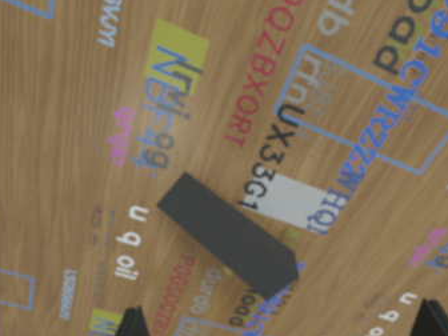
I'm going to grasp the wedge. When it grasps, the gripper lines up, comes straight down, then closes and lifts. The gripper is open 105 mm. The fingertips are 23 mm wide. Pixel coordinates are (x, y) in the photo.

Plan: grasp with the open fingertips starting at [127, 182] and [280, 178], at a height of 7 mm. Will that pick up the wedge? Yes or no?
No
